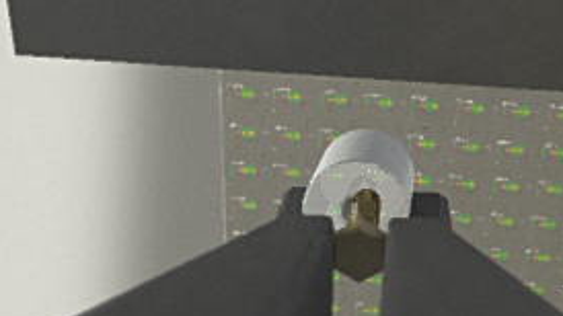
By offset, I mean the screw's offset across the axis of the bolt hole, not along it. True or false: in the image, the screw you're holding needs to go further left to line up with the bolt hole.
True

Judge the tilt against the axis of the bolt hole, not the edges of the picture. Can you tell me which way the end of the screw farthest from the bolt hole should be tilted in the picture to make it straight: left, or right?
Left

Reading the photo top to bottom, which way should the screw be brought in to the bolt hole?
Toward the bottom

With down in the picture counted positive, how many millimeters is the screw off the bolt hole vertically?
-7.7 mm

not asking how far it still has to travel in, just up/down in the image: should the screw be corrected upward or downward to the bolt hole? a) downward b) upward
a
